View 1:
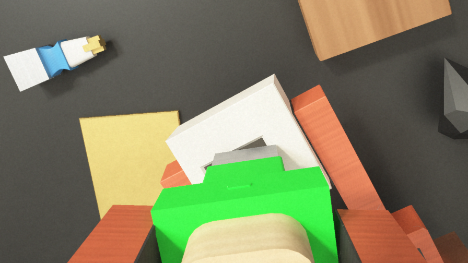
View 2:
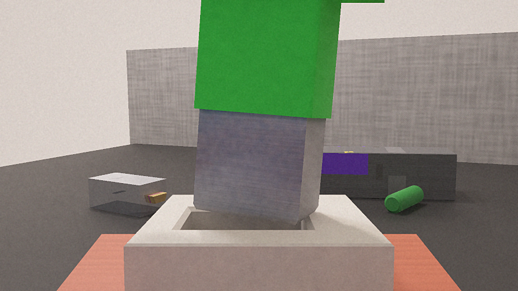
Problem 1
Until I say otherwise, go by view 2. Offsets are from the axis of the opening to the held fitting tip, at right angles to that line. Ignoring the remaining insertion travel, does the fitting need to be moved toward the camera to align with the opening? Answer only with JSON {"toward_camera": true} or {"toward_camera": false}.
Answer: {"toward_camera": true}
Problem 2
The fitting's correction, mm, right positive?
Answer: -3 mm
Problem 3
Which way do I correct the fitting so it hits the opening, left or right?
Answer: left
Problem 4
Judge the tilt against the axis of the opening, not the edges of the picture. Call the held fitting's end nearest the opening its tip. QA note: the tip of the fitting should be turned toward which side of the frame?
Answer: Right
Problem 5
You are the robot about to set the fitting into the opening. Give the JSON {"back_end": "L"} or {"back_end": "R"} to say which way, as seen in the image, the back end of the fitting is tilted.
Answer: {"back_end": "R"}
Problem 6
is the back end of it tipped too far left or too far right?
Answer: right
